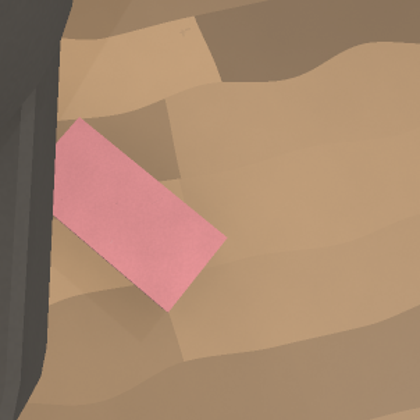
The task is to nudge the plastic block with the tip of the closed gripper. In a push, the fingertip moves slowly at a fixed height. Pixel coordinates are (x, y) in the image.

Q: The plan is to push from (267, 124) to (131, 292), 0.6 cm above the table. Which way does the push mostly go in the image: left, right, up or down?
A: down

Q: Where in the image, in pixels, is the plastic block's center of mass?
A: (121, 215)

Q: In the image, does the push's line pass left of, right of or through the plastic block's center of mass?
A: Right of it

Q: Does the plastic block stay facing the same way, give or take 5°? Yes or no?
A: No
